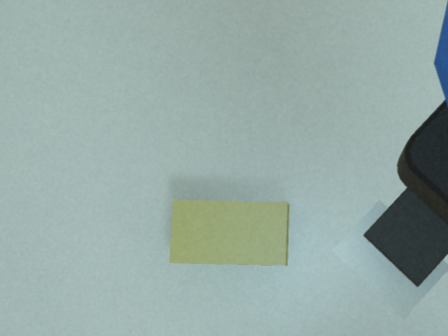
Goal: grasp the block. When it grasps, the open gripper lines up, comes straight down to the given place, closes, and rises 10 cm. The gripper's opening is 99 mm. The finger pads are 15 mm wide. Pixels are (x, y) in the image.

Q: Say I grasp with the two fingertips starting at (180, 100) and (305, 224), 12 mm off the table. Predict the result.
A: A finger catches its edge, and pushes it aside.
